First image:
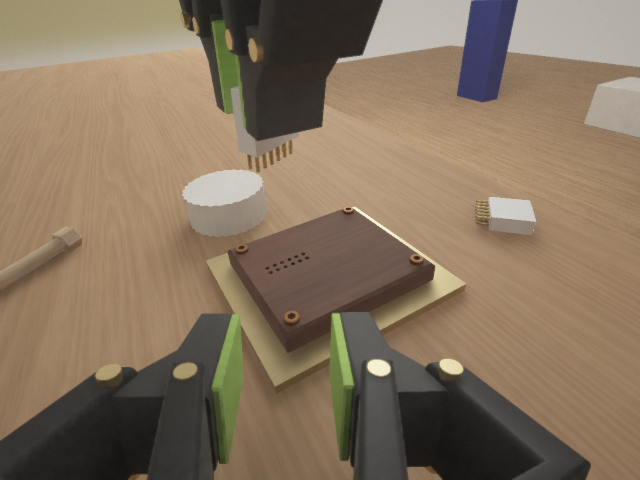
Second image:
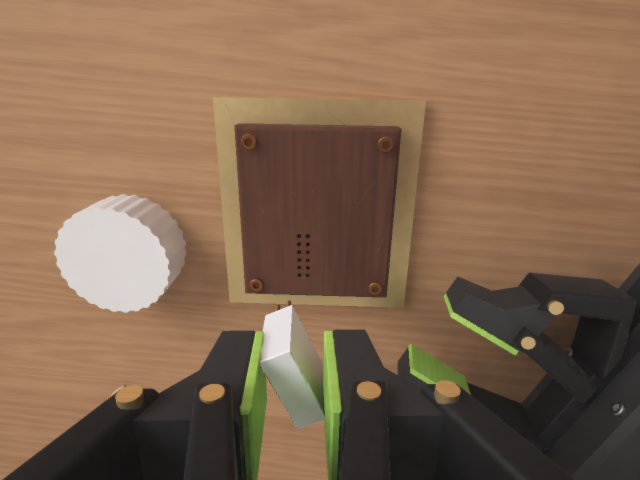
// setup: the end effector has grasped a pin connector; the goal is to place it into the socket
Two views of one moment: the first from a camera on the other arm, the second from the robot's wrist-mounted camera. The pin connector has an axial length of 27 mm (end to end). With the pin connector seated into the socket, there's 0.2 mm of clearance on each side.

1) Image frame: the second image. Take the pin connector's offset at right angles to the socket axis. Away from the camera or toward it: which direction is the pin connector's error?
Away from the camera.

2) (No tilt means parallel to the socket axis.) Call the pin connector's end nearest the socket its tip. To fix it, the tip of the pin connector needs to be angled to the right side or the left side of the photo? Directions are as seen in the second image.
It needs to be angled to the right side.

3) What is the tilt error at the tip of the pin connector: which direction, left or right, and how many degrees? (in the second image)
Left, 4.0°

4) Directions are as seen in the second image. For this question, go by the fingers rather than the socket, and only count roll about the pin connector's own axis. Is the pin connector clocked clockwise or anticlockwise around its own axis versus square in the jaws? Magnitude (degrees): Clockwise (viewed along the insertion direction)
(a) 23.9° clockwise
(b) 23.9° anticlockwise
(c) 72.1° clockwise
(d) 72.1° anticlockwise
b

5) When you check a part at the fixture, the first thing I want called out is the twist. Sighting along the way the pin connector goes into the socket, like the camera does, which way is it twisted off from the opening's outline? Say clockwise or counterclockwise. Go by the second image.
counterclockwise

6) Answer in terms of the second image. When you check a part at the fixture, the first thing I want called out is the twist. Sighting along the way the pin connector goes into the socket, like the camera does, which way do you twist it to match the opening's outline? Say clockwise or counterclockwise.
clockwise

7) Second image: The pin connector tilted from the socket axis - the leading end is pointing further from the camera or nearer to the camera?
further
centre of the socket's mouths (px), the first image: [287, 262]
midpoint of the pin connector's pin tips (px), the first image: [271, 160]
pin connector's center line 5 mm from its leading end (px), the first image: [270, 147]
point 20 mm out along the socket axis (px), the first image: [282, 223]
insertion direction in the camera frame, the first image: [0.06, 0.83, 0.55]
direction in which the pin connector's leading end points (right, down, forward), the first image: [0.01, 0.80, 0.59]
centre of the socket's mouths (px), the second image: [303, 256]
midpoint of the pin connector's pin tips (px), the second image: [295, 328]
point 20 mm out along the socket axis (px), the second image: [299, 279]
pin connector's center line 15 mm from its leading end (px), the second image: [294, 360]
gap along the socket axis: 47.7 mm
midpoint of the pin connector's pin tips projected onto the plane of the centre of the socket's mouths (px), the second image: [306, 260]
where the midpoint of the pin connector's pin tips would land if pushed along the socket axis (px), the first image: [285, 265]
